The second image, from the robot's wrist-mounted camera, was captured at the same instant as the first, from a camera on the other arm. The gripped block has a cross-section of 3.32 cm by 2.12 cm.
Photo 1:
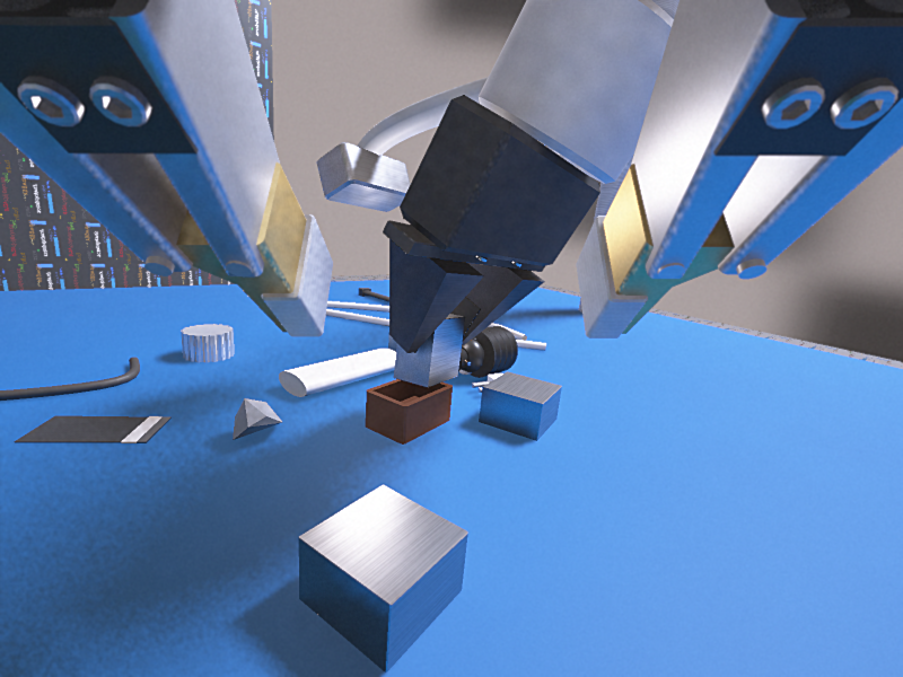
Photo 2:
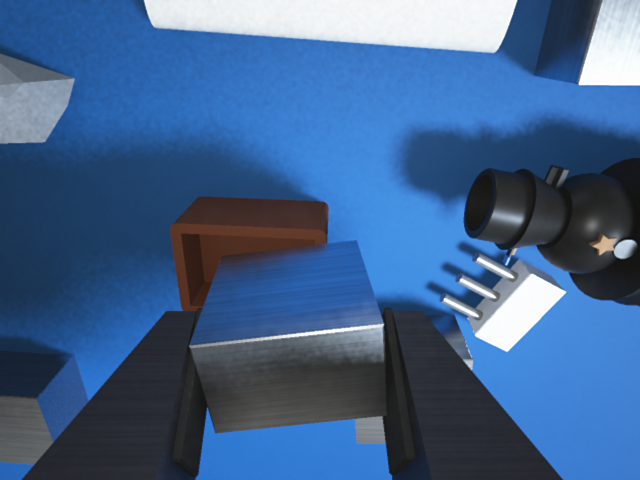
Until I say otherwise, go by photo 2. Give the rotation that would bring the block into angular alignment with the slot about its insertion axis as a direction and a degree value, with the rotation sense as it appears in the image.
clockwise 7.7 deg
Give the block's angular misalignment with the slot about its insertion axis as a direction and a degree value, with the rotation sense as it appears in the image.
anticlockwise 7.7 deg
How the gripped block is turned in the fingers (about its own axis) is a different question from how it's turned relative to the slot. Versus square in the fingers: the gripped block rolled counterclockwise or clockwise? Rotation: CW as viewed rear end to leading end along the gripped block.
counterclockwise
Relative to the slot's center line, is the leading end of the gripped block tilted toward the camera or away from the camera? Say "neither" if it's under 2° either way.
away
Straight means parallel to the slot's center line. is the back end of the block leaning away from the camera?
no
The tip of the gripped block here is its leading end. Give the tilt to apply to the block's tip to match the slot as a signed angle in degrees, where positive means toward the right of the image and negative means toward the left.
+5.4°
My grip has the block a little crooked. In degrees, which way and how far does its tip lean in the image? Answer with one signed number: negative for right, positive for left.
5.4°
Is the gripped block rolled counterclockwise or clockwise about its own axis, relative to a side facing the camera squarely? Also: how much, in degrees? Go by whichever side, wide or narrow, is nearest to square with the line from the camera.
7.8° counterclockwise
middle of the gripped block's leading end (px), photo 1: (426, 377)
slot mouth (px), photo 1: (411, 388)
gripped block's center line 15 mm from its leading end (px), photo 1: (430, 350)
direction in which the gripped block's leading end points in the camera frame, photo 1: [-0.12, 0.98, 0.17]
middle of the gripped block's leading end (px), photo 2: (294, 284)
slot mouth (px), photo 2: (249, 274)
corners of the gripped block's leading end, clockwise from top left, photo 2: (222, 255), (356, 239), (361, 311), (238, 325)
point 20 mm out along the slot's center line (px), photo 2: (230, 320)
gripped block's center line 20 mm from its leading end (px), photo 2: (294, 332)
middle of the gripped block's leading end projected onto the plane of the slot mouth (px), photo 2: (295, 278)
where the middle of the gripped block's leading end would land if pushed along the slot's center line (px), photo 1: (426, 382)
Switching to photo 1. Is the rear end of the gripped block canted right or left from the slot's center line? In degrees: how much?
2.7° right
